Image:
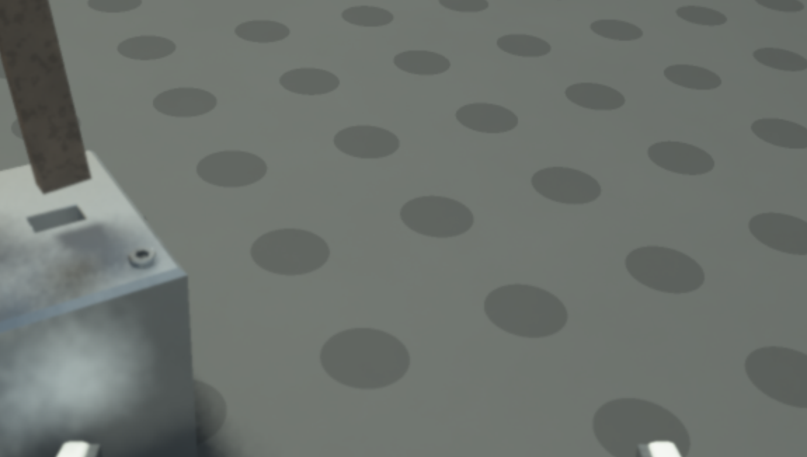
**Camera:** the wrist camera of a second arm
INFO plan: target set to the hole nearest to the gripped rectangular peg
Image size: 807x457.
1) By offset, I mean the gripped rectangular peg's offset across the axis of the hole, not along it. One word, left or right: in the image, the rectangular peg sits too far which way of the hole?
right
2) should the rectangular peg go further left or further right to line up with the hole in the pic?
further left
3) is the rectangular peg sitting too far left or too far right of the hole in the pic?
too far right
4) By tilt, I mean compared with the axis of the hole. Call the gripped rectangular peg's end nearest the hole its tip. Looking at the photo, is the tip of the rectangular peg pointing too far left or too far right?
It's pointing too far right.
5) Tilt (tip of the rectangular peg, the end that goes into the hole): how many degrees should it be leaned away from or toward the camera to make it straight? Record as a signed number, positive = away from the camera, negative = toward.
3°
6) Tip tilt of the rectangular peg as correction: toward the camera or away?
As correction, the tip should be tilted 3° away from the camera.
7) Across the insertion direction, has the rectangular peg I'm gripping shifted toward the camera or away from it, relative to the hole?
It has shifted toward the camera.
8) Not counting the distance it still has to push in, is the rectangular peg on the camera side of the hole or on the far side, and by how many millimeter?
On the camera side, 4.0 mm.
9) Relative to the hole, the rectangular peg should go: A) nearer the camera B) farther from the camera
B
